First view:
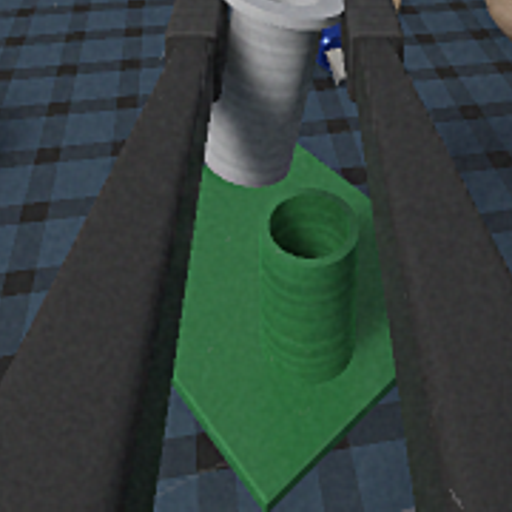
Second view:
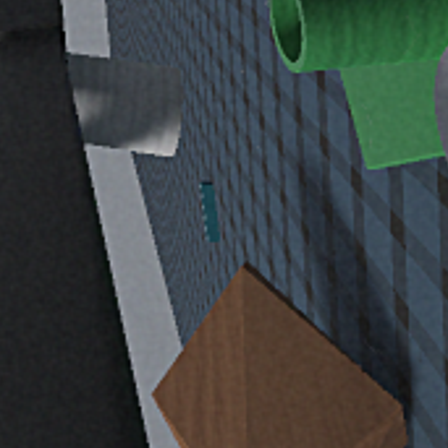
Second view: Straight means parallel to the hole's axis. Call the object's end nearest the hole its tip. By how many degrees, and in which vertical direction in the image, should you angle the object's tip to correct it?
13° up
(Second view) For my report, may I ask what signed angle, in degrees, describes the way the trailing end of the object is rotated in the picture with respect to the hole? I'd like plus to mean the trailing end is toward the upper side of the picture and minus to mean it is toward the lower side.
+13°
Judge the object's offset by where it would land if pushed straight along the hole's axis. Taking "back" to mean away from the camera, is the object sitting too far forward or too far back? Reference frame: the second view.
too far forward
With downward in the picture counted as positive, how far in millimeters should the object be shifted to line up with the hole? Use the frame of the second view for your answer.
-15.5 mm
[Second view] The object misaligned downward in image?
Yes
